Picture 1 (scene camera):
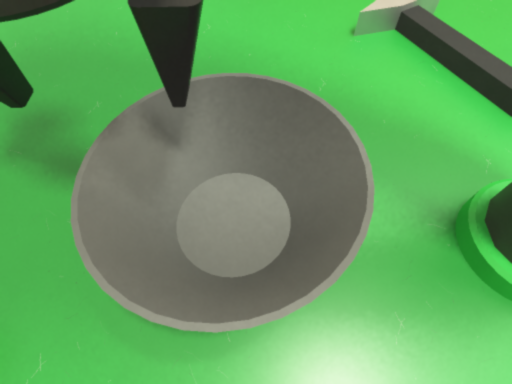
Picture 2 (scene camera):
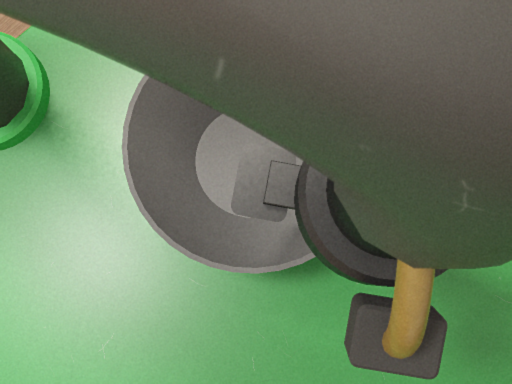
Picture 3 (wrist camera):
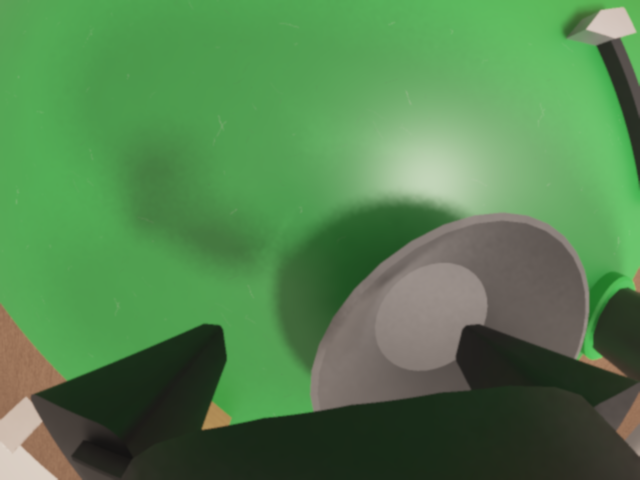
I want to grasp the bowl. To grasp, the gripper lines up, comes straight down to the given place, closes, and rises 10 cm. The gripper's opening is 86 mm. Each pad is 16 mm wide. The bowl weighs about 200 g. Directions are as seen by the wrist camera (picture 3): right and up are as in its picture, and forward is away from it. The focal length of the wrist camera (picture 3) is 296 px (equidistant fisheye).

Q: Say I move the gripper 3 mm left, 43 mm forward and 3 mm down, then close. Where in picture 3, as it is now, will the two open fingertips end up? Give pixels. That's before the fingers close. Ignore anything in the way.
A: (246, 320) and (417, 321)

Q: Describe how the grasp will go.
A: It swings in the fingers, since they grip too far from its center of mass.

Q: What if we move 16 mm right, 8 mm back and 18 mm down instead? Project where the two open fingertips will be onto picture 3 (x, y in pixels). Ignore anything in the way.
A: (267, 401) and (496, 387)

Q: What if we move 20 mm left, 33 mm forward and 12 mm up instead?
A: (205, 293) and (389, 298)

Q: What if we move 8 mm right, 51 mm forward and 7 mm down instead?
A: (269, 324) and (430, 324)

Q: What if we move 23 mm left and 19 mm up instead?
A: (165, 288) and (403, 296)

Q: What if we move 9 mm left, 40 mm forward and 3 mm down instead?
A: (233, 321) and (407, 324)

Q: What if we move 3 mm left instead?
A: (216, 342) and (450, 344)

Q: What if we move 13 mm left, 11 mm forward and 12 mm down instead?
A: (205, 358) and (415, 363)
